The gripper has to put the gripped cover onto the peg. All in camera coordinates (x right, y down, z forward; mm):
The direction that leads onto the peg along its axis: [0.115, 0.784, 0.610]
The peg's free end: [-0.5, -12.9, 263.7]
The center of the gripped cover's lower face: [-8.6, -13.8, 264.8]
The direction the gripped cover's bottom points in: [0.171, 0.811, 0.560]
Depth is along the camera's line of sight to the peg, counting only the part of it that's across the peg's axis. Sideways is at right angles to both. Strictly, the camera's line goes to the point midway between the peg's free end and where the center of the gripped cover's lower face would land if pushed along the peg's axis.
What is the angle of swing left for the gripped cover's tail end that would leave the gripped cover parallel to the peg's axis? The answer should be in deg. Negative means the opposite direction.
-2.9
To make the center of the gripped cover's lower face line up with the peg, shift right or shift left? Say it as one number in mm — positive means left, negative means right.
-7.8
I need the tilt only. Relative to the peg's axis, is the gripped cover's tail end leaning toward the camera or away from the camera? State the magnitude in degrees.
away, 3.5°
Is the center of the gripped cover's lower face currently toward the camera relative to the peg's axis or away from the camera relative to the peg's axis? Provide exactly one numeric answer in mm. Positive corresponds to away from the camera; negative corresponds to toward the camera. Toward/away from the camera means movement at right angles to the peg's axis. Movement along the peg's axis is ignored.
+2.2
